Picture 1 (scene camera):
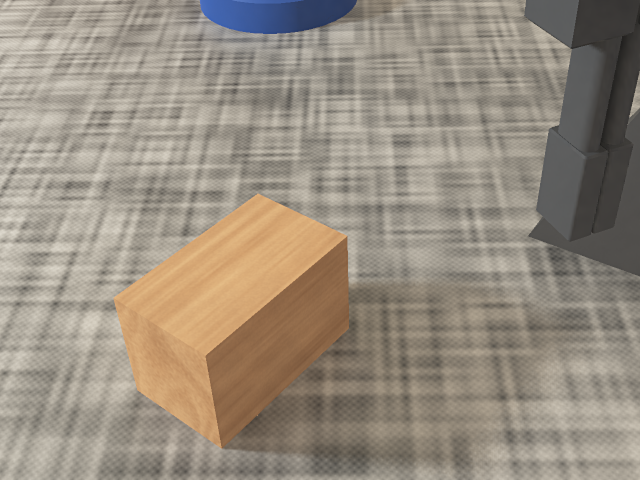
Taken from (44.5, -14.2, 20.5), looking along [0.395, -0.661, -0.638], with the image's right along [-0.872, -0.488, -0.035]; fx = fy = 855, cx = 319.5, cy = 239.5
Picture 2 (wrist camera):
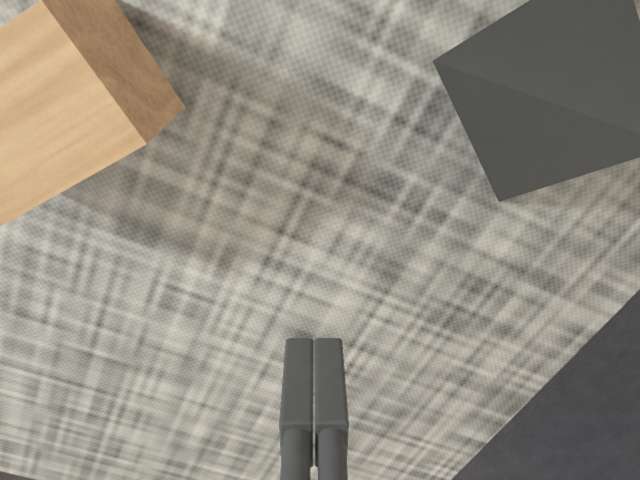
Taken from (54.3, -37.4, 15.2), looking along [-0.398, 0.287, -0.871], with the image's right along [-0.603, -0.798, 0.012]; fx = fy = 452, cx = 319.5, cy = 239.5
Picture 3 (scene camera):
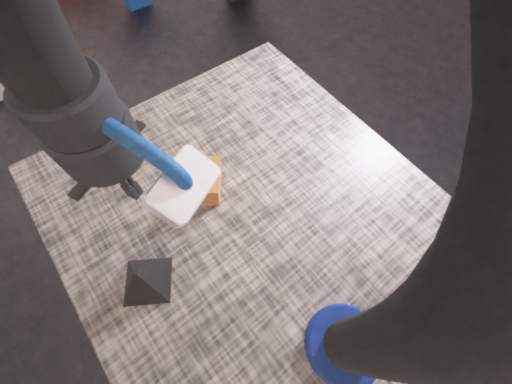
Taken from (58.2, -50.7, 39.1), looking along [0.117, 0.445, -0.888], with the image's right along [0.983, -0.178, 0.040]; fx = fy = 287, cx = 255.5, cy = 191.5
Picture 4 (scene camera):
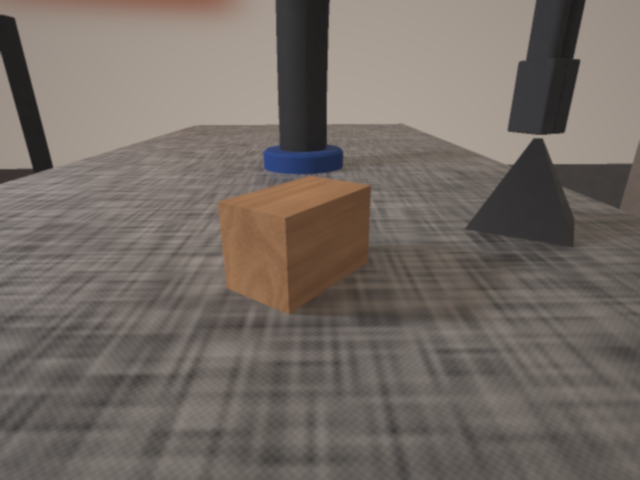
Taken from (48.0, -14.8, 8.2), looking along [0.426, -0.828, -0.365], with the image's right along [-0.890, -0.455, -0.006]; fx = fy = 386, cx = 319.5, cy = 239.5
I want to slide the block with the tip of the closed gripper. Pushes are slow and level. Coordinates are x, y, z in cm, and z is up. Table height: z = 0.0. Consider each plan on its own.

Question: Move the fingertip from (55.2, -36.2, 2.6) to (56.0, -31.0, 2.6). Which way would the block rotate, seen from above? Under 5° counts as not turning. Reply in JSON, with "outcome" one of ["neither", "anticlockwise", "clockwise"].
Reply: {"outcome": "neither"}

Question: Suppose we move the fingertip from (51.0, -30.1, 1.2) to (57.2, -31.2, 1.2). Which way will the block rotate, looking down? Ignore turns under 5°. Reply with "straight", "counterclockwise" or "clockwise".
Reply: counterclockwise

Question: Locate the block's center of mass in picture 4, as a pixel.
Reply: (301, 235)

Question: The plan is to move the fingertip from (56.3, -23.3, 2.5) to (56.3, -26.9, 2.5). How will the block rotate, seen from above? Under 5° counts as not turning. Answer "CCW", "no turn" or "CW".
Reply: no turn

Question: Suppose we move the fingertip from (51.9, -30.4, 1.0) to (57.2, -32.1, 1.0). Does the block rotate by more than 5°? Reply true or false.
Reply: true

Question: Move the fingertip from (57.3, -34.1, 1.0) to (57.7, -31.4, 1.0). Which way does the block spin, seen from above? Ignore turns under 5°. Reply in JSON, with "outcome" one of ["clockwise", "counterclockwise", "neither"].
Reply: {"outcome": "counterclockwise"}

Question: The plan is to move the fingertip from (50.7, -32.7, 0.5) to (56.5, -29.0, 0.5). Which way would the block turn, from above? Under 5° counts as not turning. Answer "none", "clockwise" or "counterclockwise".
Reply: counterclockwise

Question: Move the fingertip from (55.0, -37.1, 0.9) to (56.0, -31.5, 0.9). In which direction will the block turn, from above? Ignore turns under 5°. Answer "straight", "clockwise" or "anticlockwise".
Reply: straight

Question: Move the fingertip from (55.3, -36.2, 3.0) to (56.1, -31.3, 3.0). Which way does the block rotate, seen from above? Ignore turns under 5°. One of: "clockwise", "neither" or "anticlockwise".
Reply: neither
